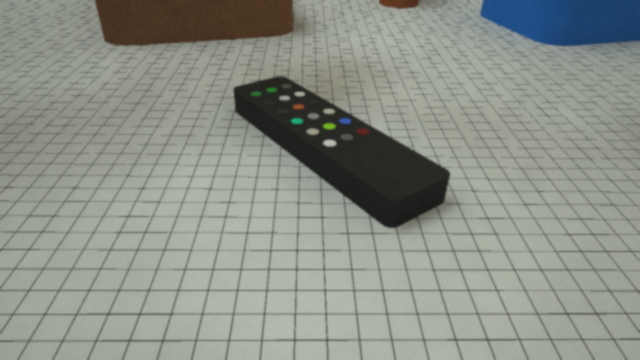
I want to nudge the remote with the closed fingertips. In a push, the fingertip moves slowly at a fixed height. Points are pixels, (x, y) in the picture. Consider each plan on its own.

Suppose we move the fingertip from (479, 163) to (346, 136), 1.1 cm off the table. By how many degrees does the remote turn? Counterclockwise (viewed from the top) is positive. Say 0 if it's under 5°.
-14

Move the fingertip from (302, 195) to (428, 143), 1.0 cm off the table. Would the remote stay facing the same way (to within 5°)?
No

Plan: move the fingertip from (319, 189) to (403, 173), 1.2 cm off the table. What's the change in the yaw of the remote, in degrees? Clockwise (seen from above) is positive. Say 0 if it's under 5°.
-22
